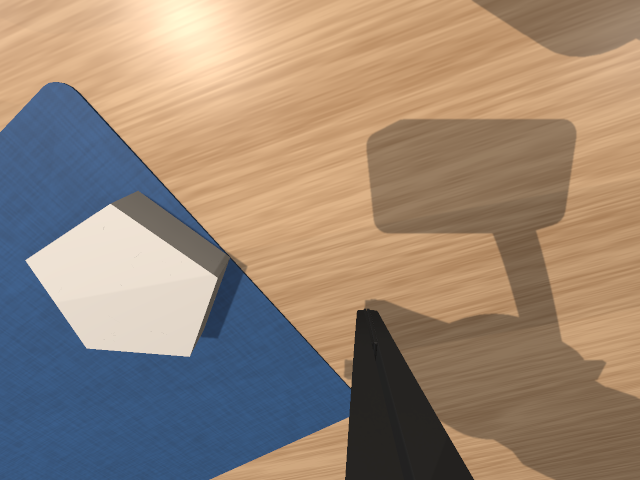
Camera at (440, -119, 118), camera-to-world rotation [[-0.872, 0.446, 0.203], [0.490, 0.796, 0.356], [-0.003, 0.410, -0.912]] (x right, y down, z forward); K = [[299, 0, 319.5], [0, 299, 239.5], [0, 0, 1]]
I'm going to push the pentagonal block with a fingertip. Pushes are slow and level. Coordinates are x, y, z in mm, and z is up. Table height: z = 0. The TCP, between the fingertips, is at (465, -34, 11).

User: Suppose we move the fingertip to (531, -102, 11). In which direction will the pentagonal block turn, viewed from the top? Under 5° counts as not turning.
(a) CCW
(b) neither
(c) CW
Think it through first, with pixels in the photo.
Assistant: The push goes from (365, 317) to (146, 264).
In the photo, it goes mostly left.
The center of mass is at (139, 282).
The push's line passes above the center of mass.
Pushing left, above the center of mass, turns it counterclockwise.
Answer: a

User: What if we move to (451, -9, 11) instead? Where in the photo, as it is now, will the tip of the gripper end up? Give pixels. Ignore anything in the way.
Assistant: (414, 343)
